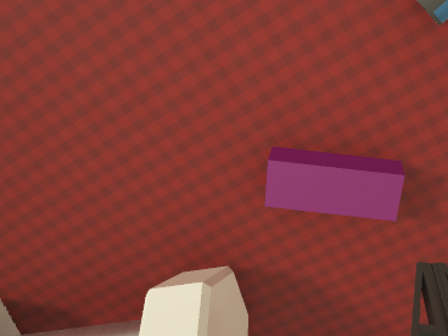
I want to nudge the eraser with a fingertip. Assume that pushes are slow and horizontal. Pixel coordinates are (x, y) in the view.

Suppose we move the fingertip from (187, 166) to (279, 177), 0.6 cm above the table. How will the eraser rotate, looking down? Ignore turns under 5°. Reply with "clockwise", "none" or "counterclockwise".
none
